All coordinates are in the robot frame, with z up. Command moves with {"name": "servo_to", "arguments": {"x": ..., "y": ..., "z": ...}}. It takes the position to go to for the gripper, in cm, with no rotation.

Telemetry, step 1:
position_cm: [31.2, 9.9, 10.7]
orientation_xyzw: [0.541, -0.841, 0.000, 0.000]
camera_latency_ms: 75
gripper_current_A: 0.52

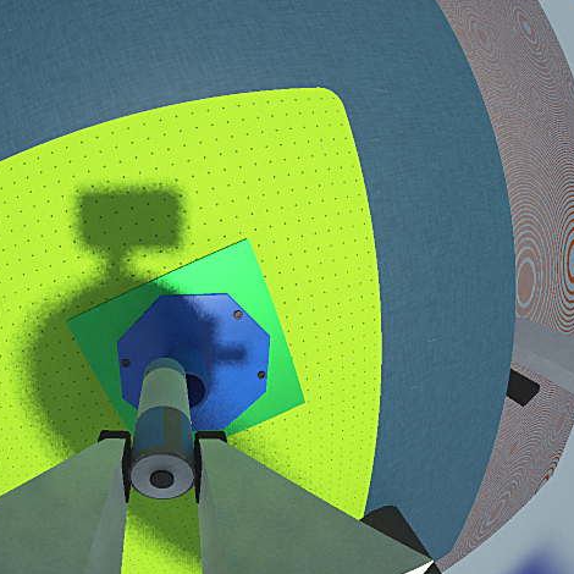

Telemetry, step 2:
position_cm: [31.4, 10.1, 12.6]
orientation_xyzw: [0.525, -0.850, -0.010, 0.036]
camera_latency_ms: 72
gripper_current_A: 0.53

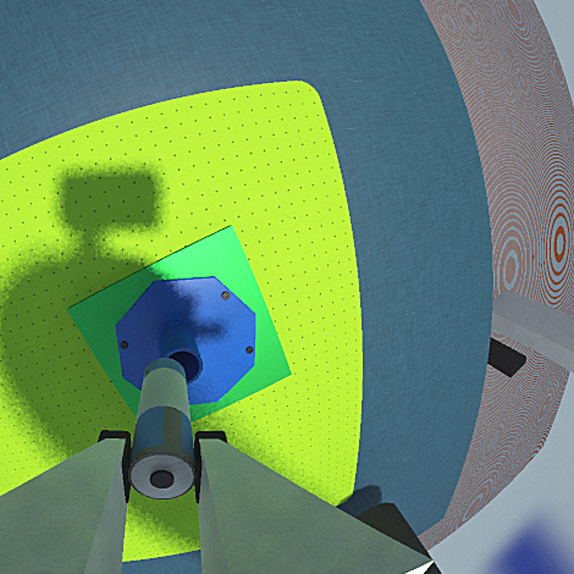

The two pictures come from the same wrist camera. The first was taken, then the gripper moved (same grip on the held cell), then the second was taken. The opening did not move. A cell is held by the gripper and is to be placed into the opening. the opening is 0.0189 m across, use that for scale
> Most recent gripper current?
0.53 A
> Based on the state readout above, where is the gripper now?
[31.4, 10.1, 12.6]
